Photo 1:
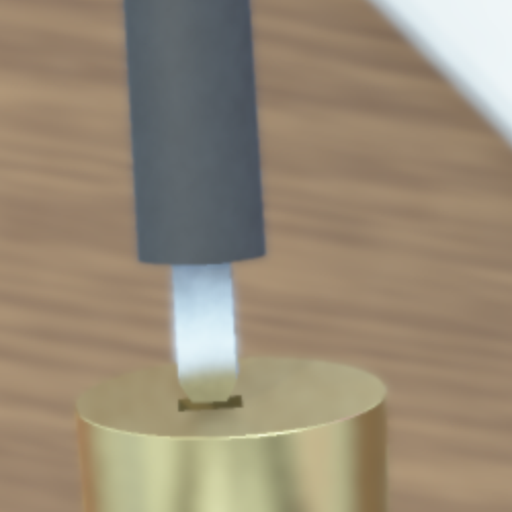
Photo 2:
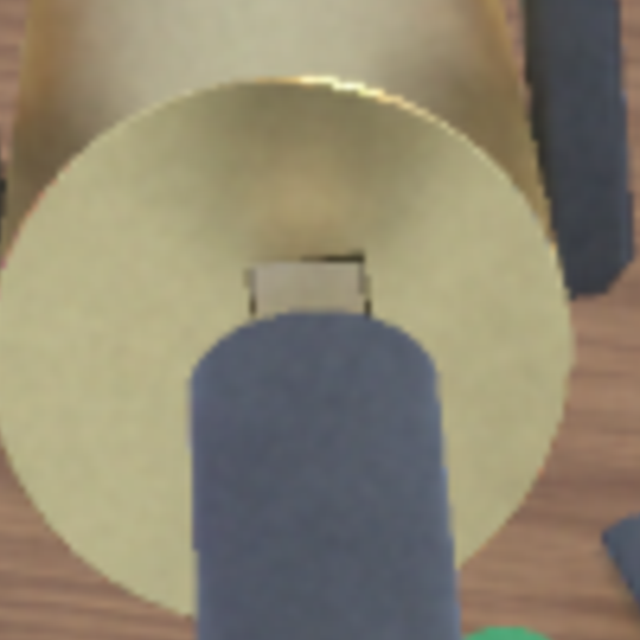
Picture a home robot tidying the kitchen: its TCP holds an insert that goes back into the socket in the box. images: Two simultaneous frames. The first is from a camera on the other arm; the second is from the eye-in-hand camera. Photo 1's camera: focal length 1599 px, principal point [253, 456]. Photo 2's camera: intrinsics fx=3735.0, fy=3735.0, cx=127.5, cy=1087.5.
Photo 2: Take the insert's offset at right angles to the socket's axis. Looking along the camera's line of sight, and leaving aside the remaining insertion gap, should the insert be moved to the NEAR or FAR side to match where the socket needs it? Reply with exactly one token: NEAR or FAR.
FAR
